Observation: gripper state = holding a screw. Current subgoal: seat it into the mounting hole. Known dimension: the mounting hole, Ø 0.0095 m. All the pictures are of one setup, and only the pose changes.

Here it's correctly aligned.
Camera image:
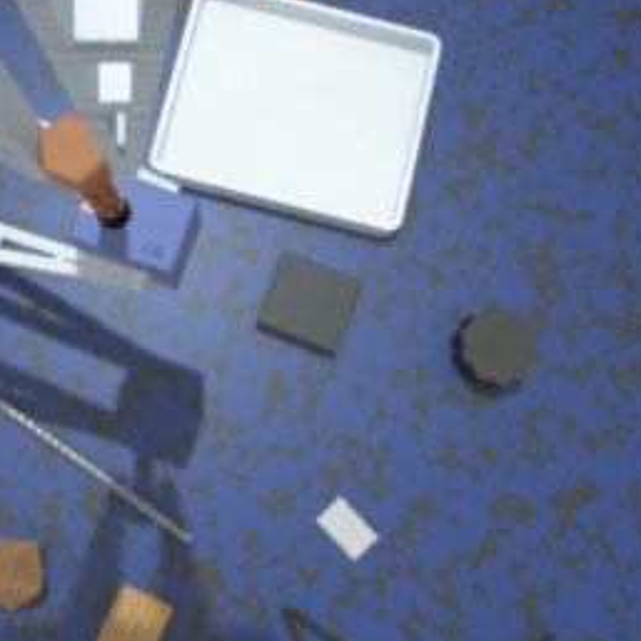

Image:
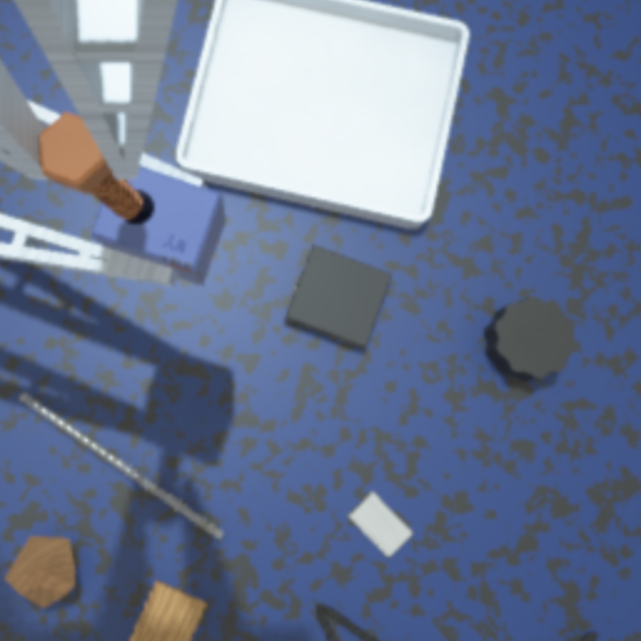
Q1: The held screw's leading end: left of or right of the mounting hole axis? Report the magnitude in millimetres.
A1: 1.1 mm left

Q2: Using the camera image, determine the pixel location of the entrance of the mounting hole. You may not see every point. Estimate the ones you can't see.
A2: [136, 207]

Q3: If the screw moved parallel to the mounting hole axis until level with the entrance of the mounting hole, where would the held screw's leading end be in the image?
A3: [133, 212]

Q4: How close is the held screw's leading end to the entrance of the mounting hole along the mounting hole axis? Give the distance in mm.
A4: Hard to tell when looking along the axis: roughly 1 to 24 mm. A side view would settle it.

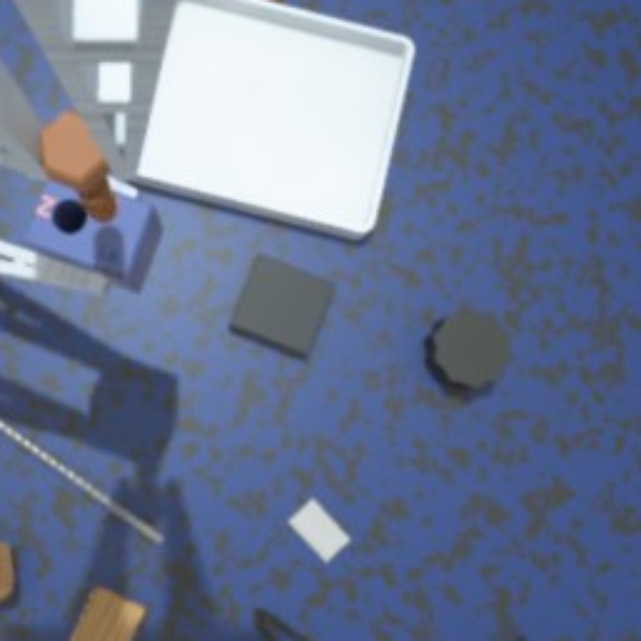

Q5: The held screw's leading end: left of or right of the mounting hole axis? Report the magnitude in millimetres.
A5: 10.6 mm right

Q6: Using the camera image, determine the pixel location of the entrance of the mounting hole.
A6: [69, 216]

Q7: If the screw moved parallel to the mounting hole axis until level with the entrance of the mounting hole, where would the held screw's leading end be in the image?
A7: [109, 217]

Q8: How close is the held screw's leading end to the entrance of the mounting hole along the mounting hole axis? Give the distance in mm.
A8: Hard to tell when looking along the axis: roughly 2 to 25 mm. A side view would settle it.

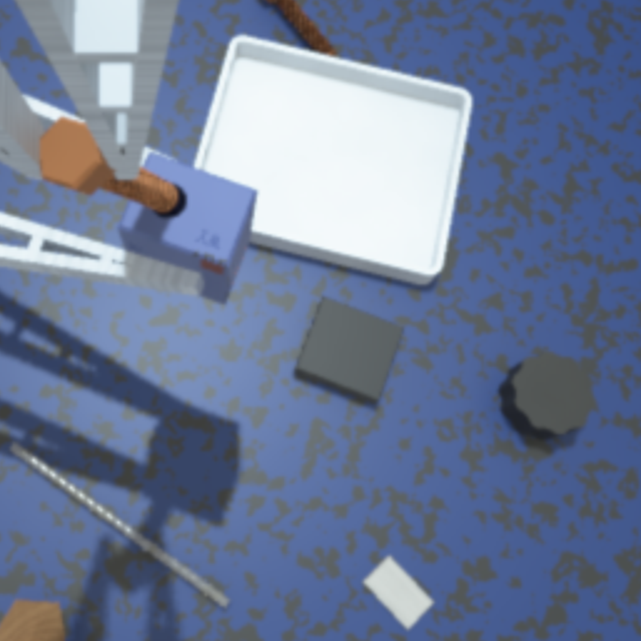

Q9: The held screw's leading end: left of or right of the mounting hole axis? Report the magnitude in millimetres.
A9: 1.2 mm left

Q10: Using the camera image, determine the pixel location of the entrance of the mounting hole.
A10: [168, 200]

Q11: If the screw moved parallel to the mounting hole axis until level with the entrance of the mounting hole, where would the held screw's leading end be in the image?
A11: [163, 198]

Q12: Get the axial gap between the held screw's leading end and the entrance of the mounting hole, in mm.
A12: 1.4

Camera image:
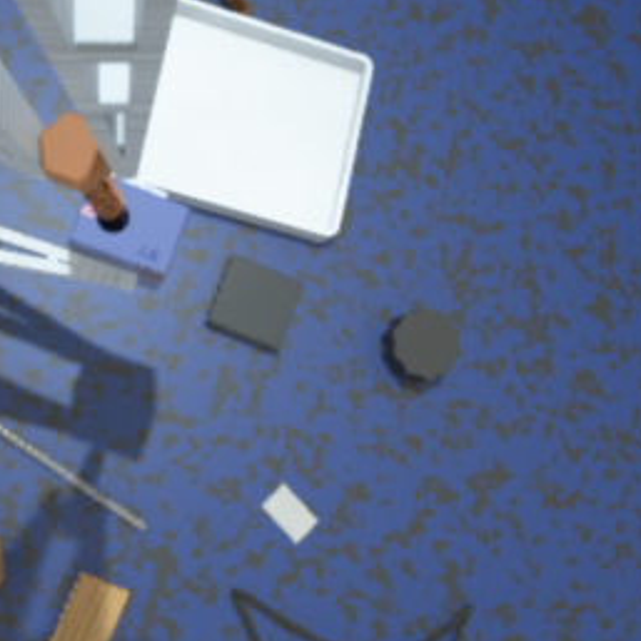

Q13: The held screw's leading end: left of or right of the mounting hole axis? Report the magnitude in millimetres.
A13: 1.6 mm left

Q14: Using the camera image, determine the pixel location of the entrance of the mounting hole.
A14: [113, 217]

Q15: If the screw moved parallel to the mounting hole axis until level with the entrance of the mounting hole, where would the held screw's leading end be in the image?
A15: [107, 221]

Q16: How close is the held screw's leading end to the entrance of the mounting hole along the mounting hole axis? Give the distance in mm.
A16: Hard to tell when looking along the axis: roughly 15 to 39 mm. A side view would settle it.

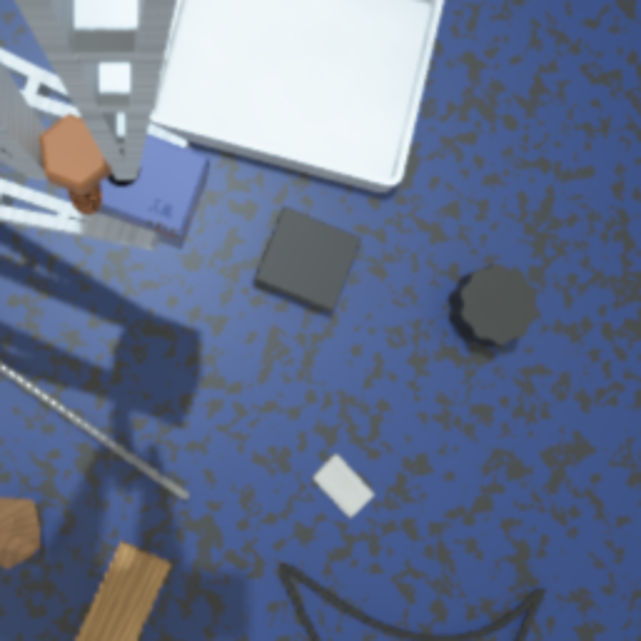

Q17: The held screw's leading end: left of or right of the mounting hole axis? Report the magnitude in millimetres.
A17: 8.5 mm left

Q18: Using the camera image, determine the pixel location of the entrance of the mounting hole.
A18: [121, 168]

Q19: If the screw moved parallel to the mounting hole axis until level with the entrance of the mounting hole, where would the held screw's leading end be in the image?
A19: [88, 201]

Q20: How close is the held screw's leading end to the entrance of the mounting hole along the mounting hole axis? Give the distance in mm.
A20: Hard to tell when looking along the axis: roughly 0 to 16 mm. A side view would settle it.

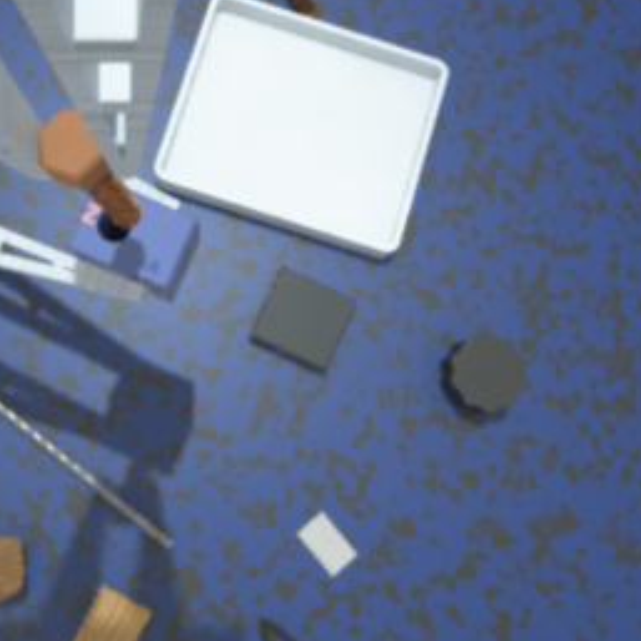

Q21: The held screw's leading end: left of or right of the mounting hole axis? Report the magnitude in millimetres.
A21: 5.1 mm right

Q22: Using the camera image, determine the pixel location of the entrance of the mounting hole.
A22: [114, 225]

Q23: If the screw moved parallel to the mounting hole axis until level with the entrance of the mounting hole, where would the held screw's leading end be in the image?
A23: [133, 223]

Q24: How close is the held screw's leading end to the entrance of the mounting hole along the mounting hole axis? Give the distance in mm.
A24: Hard to tell when looking along the axis: roughly 5 to 28 mm. A side view would settle it.

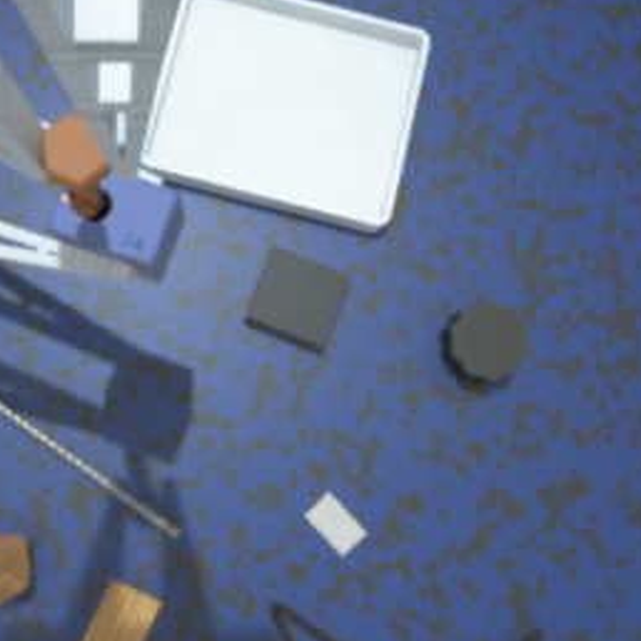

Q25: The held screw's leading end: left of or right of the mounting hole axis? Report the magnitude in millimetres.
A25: 0.7 mm left

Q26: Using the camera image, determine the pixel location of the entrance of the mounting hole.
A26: [94, 204]

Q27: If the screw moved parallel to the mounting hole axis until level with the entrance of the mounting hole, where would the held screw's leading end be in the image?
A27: [91, 210]

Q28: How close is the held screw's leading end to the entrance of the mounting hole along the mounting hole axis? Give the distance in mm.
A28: Hard to tell when looking along the axis: roughly 1 to 24 mm. A side view would settle it.
